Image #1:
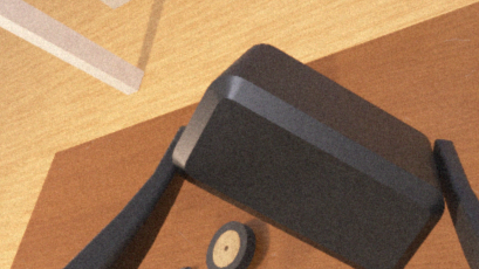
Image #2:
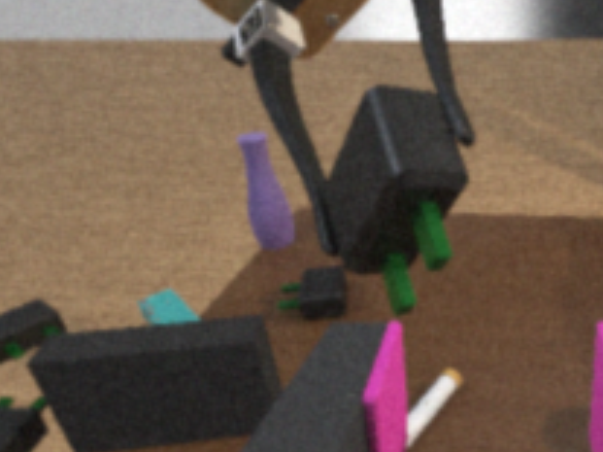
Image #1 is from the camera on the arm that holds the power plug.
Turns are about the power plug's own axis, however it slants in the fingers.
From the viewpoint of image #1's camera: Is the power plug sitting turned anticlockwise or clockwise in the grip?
clockwise

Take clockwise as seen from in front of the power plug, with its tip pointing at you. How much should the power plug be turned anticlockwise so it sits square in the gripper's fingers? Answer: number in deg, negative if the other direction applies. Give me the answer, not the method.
-26

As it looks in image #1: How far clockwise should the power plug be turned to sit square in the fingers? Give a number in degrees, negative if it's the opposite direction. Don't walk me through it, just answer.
-26

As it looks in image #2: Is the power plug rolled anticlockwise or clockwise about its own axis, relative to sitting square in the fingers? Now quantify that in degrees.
26 degrees anticlockwise

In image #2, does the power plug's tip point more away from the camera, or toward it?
toward

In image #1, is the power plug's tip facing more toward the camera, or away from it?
away
